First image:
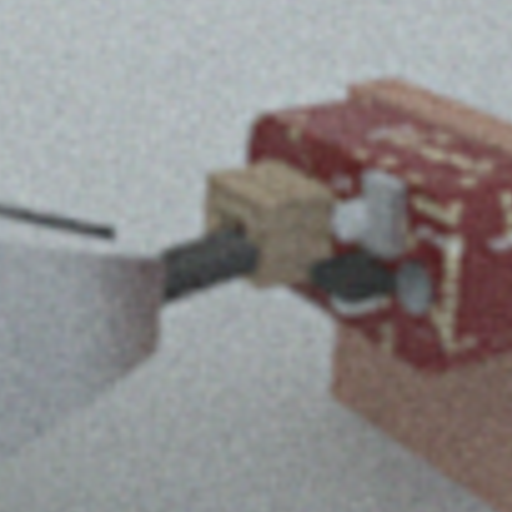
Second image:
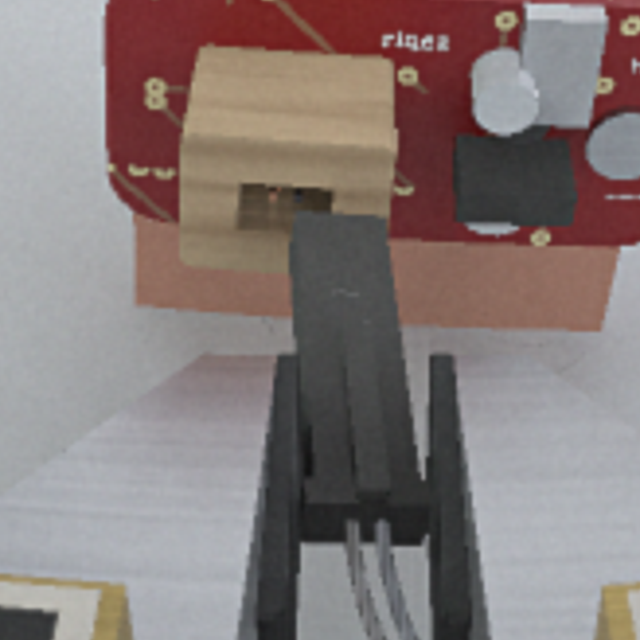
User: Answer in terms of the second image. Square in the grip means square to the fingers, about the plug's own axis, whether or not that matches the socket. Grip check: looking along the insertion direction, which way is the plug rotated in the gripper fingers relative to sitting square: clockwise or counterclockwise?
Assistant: Clockwise
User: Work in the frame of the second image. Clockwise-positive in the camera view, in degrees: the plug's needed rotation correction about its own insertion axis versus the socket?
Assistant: -5°
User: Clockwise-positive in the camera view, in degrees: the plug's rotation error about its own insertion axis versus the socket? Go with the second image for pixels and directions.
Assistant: 5°
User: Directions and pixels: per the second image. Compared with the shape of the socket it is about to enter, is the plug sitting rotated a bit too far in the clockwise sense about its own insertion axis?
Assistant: Yes
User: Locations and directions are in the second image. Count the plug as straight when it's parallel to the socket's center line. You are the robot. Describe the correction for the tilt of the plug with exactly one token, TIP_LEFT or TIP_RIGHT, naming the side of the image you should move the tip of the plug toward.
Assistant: TIP_RIGHT
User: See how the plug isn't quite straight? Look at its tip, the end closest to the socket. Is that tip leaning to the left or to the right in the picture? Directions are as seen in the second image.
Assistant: Left
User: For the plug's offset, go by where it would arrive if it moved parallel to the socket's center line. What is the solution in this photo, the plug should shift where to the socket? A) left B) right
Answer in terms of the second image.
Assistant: A
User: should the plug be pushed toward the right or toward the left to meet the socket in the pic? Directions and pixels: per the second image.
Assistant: toward the left
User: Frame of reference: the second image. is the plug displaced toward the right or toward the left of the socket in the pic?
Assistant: toward the right
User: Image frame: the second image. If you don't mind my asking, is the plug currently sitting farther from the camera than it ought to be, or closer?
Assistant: farther
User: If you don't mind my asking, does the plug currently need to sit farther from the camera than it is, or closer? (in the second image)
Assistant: closer
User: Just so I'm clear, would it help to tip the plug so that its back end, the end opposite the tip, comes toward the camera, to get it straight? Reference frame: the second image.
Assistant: Yes
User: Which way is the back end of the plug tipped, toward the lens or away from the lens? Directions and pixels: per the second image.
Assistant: Away from the lens
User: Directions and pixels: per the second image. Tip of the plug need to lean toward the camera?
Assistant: No
